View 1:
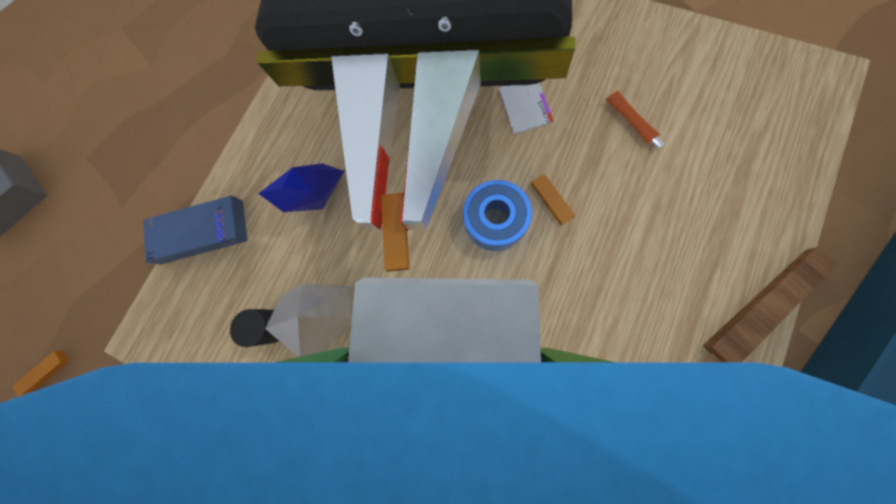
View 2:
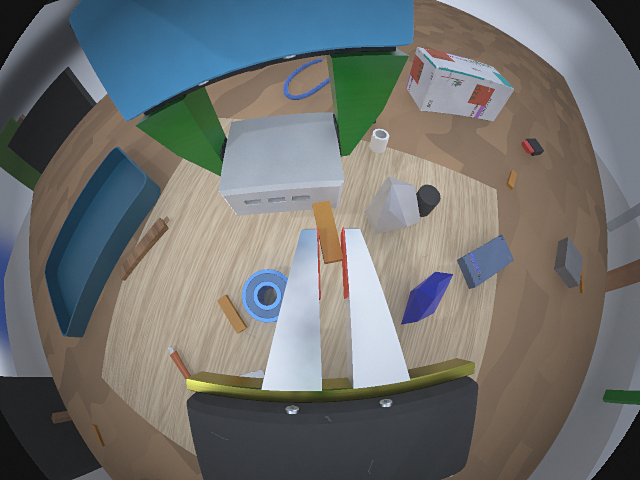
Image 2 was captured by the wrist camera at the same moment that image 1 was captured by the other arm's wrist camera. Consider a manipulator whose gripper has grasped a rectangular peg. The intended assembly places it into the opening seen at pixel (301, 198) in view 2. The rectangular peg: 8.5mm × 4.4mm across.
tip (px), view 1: (397, 269)
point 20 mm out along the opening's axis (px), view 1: (424, 228)
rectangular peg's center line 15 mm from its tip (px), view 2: (327, 232)
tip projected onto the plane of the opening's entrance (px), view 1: (396, 281)
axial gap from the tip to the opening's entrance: 4.1 mm
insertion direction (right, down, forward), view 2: [-0.08, -0.95, 0.31]
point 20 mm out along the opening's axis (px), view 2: (303, 236)
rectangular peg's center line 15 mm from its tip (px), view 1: (395, 231)
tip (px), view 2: (321, 203)
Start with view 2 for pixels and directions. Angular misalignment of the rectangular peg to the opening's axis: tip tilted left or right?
left
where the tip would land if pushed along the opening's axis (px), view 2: (320, 196)
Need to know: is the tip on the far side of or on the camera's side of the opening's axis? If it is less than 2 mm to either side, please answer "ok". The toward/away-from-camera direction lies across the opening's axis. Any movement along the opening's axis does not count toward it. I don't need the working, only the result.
ok
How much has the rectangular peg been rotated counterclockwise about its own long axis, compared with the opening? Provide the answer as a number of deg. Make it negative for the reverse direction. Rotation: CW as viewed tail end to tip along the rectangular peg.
0
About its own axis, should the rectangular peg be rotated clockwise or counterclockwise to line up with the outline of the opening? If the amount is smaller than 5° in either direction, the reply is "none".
none
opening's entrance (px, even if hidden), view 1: (422, 281)
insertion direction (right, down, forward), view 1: [-0.03, 0.98, -0.21]
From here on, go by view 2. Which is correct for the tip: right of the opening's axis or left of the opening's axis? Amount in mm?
9.6 mm right
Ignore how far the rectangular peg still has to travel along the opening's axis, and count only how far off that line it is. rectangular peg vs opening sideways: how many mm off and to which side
9.6 mm, right
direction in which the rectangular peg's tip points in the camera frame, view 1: [0.08, 0.97, -0.22]
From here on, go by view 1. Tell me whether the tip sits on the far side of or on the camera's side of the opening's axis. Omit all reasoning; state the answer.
far side
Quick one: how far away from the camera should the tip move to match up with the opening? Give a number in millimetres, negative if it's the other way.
-2.0
